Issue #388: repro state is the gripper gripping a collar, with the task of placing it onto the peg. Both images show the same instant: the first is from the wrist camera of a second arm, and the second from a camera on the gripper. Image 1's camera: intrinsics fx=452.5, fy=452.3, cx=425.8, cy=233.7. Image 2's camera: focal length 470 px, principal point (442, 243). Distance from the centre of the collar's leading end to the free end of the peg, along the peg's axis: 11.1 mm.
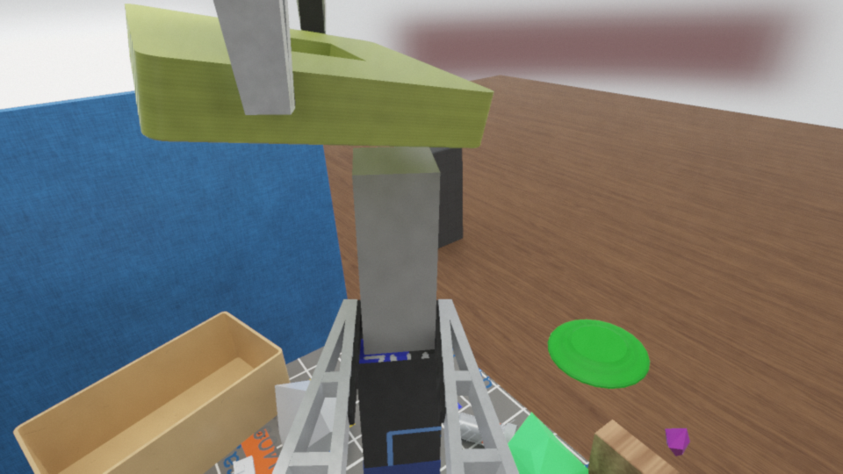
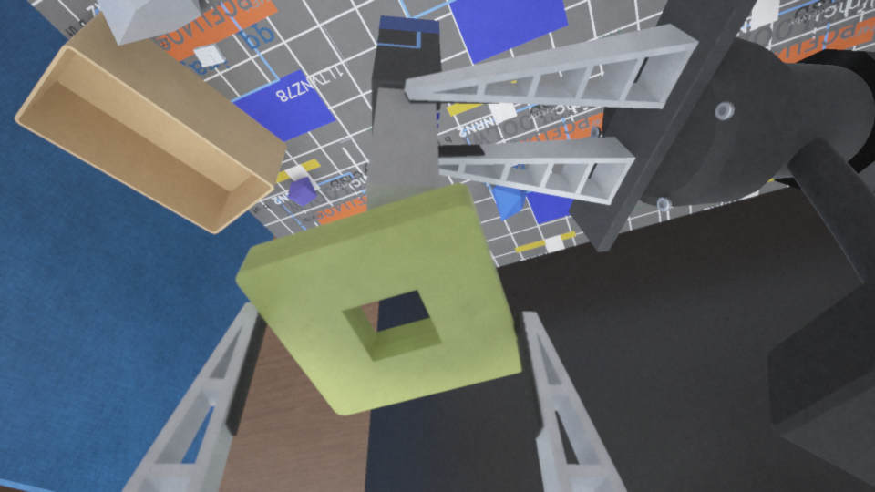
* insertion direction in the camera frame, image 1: [-0.01, 0.88, 0.48]
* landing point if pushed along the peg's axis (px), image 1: (304, 161)
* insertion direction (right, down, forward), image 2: [-0.03, -0.71, 0.70]
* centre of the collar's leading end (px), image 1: (297, 100)
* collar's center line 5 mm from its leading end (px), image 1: (299, 70)
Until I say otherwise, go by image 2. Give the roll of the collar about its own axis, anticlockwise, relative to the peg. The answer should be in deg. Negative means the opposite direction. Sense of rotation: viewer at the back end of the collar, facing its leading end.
23
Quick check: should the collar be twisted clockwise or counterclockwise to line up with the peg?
clockwise
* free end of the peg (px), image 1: (393, 159)
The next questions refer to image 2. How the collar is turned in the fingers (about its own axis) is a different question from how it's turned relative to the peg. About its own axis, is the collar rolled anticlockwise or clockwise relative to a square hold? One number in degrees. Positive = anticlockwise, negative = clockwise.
23
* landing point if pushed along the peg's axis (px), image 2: (397, 263)
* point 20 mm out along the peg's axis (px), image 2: (398, 282)
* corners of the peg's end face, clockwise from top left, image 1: (353, 147), (428, 145), (440, 172), (352, 175)
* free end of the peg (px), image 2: (401, 212)
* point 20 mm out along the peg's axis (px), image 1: (391, 45)
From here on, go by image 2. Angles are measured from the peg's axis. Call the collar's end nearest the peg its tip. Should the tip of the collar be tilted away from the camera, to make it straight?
No
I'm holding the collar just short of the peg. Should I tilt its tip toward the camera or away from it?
Toward the camera.
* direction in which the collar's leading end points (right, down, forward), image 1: [-0.19, 0.88, 0.44]
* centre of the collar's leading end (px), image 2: (395, 299)
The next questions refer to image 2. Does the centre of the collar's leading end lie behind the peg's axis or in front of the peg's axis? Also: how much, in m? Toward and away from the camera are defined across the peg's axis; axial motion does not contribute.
behind, 0.0166 m
